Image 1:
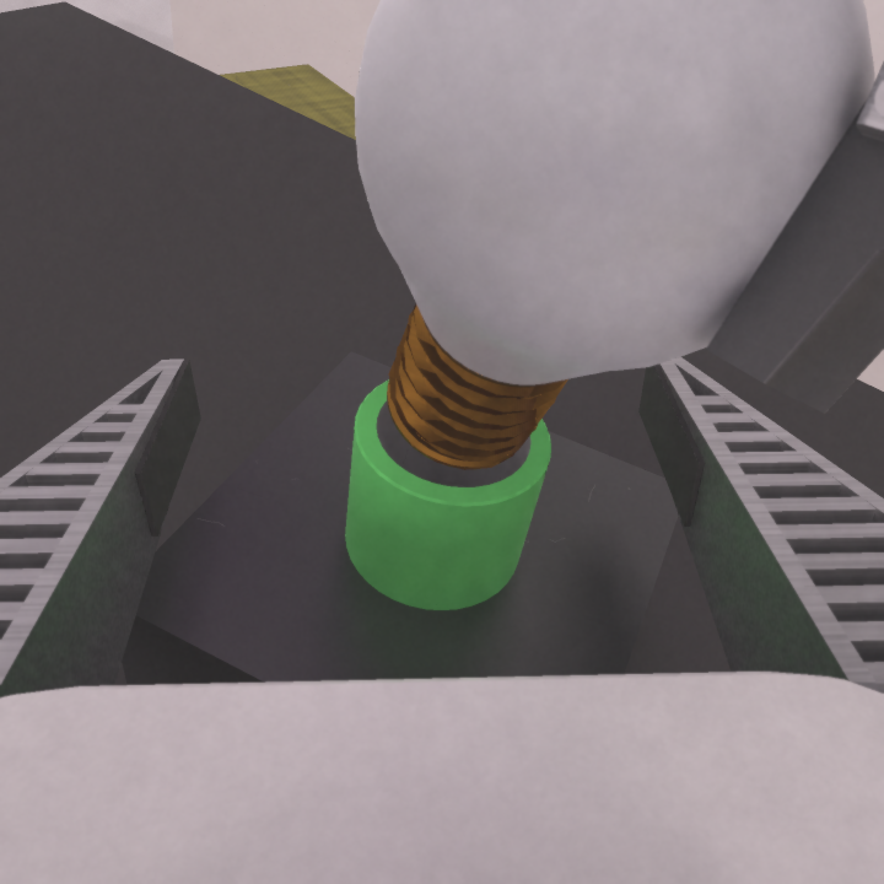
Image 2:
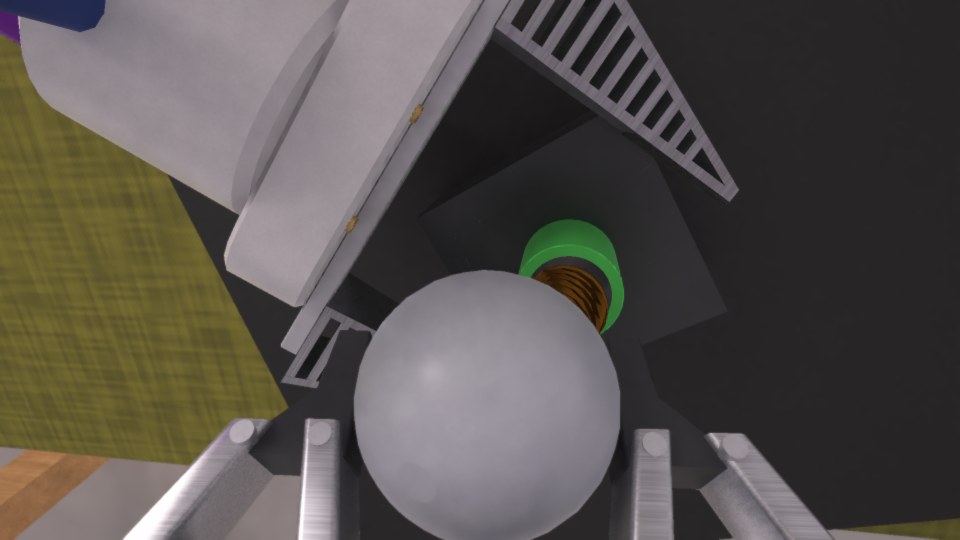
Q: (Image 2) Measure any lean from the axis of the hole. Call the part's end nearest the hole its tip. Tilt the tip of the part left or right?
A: Left
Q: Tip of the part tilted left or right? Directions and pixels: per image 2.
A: Right
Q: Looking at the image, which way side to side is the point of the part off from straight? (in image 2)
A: Right
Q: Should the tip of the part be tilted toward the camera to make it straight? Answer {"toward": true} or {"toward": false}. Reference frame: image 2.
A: {"toward": true}
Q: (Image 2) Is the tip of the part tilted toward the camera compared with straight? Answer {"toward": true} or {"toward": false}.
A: {"toward": false}
